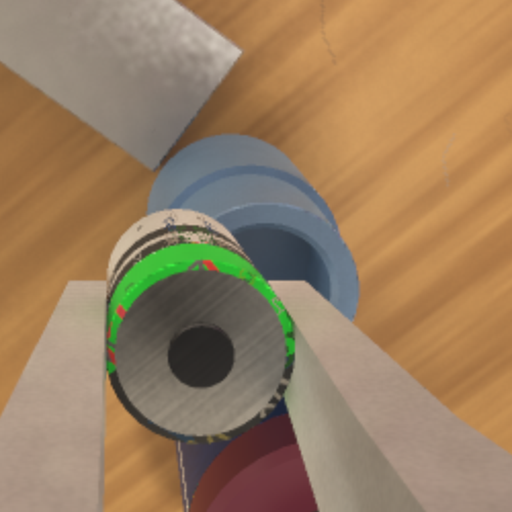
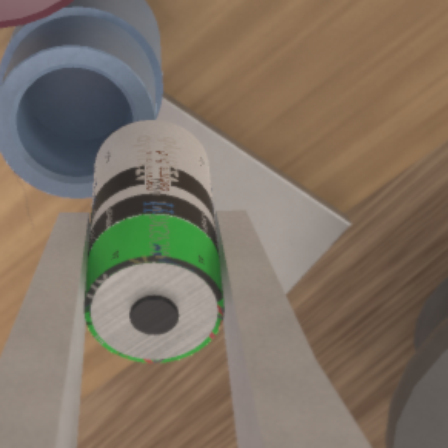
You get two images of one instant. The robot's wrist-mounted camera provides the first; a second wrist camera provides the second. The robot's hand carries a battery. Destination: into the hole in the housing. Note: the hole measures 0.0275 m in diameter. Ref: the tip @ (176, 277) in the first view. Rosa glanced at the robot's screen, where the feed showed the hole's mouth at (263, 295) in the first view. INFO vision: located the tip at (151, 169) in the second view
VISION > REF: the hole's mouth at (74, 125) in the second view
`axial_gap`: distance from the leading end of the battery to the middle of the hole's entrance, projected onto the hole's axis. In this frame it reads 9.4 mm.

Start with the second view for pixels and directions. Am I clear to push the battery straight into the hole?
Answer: Not yet. Tilt the battery's tail end 6.9 deg to the near side, pivoting on its tip. Move the battery 18 mm left and 5 mm to the near side. Then push it straight in.
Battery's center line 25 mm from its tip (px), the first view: (186, 309)
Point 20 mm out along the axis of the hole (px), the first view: (279, 334)
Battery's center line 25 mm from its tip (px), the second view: (152, 233)
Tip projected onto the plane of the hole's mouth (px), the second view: (151, 152)
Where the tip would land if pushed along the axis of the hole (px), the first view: (173, 261)
